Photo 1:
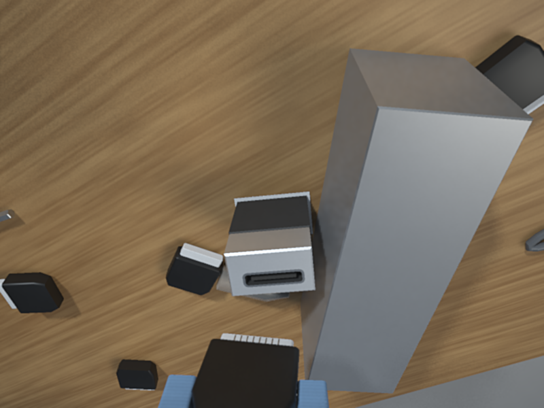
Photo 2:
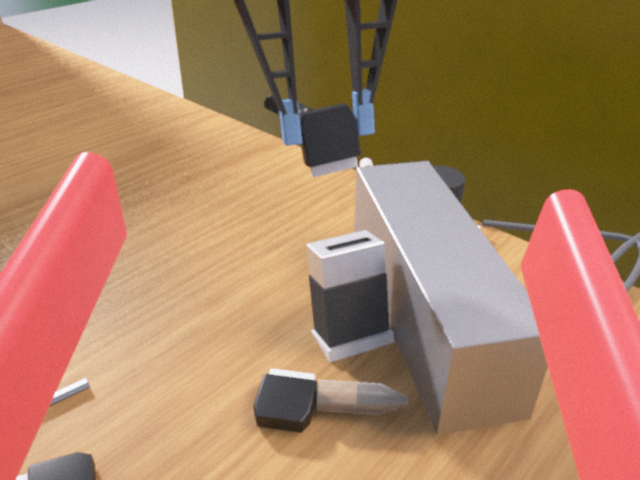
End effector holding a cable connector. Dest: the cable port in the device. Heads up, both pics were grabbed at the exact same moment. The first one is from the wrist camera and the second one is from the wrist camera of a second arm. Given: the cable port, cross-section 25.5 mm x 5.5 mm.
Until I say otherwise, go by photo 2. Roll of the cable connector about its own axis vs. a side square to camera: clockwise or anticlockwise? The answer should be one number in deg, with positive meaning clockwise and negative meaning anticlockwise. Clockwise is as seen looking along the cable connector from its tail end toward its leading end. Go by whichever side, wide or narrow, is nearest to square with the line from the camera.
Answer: -13.6
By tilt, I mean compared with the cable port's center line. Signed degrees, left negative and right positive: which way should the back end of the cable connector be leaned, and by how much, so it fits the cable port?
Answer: +5.4°
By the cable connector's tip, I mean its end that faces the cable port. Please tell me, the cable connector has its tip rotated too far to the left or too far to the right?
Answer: Too far to the right.
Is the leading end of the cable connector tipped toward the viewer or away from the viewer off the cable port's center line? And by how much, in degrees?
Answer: 0.8° toward
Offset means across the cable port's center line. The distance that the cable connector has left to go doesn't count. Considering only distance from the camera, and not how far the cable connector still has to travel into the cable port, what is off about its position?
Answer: It is too far from the camera
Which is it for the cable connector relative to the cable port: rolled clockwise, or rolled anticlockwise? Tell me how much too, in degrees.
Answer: 7.4° clockwise
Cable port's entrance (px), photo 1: [273, 278]
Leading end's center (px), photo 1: [257, 341]
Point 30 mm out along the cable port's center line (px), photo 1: [271, 323]
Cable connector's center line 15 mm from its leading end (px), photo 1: [250, 374]
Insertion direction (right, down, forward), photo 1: [0.03, -0.40, 0.91]
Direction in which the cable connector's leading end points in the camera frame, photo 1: [0.12, -0.36, 0.92]
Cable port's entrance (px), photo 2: [348, 243]
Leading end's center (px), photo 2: [334, 171]
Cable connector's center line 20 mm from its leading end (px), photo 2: [328, 134]
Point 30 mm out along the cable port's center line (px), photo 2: [345, 192]
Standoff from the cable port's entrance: 42.3 mm
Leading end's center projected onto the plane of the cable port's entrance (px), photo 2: [340, 243]
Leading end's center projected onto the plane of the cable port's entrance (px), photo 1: [263, 273]
